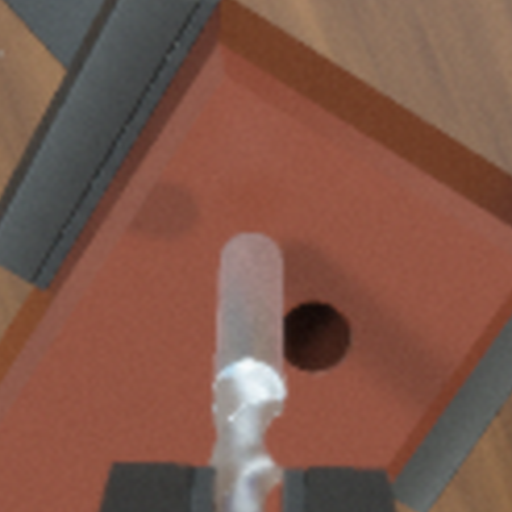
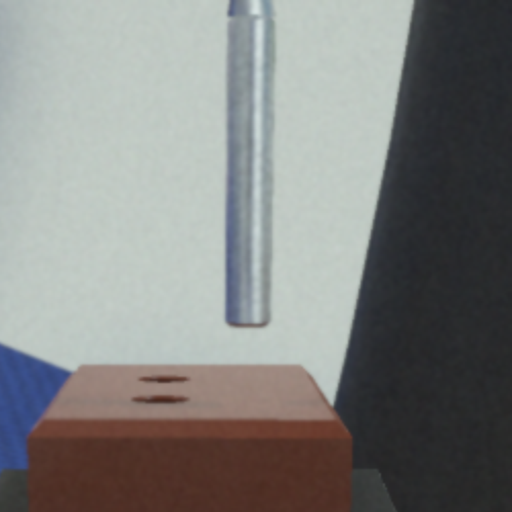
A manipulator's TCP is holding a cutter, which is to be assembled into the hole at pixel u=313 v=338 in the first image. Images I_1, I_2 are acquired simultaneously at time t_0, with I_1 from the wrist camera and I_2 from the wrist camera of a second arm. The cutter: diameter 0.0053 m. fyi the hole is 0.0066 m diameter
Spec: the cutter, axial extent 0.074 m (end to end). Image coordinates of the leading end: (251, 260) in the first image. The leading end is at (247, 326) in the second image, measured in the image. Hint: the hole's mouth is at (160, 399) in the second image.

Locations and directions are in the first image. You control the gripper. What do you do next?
Shift the cutter 5 mm right and 10 mm away from the camera. Then push it straight in.
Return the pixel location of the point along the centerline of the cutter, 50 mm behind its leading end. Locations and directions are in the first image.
(247, 478)
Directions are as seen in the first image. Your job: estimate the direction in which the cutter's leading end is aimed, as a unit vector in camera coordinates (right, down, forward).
[0.02, -0.41, 0.91]
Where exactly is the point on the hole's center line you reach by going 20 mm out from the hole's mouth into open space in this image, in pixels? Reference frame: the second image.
(160, 228)
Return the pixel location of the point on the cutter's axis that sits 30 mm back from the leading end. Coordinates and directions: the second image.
(251, 50)
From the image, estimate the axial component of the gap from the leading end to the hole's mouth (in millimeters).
9 mm
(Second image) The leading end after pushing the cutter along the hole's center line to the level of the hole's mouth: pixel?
(246, 406)
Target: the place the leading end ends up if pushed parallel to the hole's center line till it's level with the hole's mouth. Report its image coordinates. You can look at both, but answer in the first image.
(251, 228)
